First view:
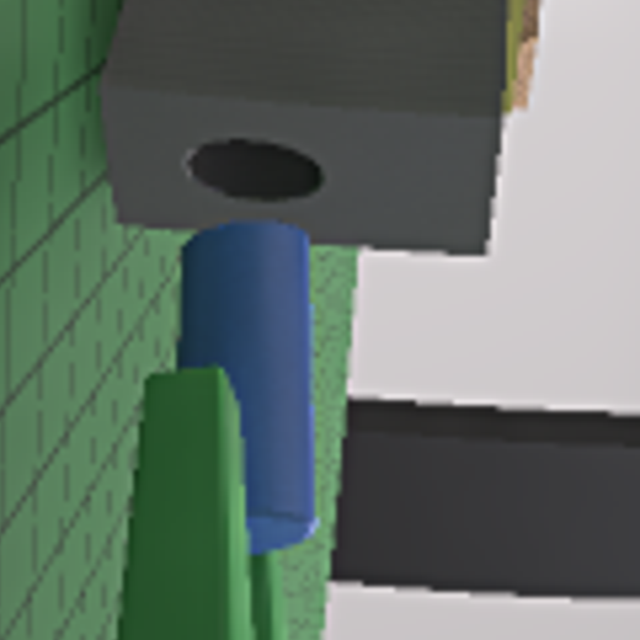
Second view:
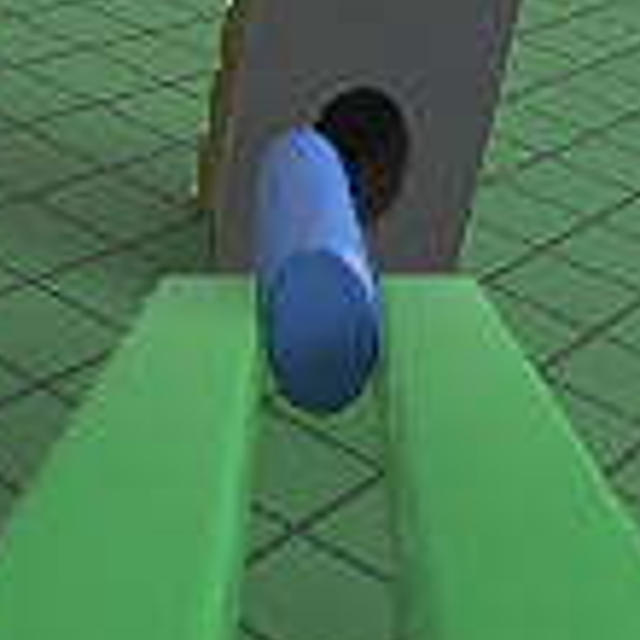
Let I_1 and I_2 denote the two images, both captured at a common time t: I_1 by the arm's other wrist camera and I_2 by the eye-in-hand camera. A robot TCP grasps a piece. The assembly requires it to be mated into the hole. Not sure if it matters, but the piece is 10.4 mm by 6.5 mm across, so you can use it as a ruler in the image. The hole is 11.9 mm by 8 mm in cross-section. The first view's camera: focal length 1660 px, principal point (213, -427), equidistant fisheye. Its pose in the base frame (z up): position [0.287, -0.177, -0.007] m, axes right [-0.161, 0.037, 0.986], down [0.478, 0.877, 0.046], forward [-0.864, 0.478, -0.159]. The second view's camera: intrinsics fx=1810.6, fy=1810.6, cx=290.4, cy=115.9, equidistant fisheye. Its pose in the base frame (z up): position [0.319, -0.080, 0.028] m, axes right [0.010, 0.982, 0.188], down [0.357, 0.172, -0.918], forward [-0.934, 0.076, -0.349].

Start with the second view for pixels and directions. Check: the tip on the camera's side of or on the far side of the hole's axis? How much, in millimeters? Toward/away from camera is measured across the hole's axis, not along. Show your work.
The second view: tip at (300, 200), hole at (354, 162)
The first view: tip at (244, 242), hole at (253, 171)
Let g be the gap along the axis, d the offset away from the second view's camera, and s the offset to the right in the second view
s ≈ -4.2 mm
In the second view it looks 2.2 mm out along the axis: 0.38 g + 0.92 d + 0.04 s = 2.2
In the first view it looks 5.9 mm out along the axis: 0.77 g + 0.26 d + 0.59 s = 5.9
Solving: g = 11.6 mm, d = -2.2 mm
Final answer: Camera's side, 2.2 mm
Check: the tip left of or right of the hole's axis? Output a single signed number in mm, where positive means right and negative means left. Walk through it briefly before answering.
Tip at (300, 200), hole at (354, 162)
Gap along the axis ≈ 11.6 mm
Pushed straight in, it lands at (298, 139)
Its miss has a component of 54.3 px left
Scale that way ≈ 13.07 px/mm
Offset = 54.3 / 13.07 = 4.2 mm
Final answer: -4.2
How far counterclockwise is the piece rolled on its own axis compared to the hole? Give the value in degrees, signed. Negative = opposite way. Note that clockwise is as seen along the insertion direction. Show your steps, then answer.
Across its tip, its midline runs from (261, 201) to (340, 199)
Matched to the hole, that would run from (261, 193) to (339, 206)
So it's rolled about 11° counterclockwise
Final answer: 11
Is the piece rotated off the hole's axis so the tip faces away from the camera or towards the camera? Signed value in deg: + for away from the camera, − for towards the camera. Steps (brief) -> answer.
If it were straight, the piece would be seen about 24° from end-on
It's seen about 16° from end-on
Its tail end leans 24 - 16 = 8° towards the camera, so its tip points away from the camera
Final answer: 8
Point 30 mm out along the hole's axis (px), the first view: (196, 458)
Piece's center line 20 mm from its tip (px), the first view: (243, 449)
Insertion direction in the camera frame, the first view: [0.16, -0.48, 0.86]
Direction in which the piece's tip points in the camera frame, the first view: [0.02, -0.48, 0.88]
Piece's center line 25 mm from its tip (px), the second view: (320, 317)
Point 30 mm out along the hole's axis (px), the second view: (375, 347)
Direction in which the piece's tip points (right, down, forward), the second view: [-0.04, -0.22, 0.97]
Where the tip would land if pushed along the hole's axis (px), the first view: (264, 138)
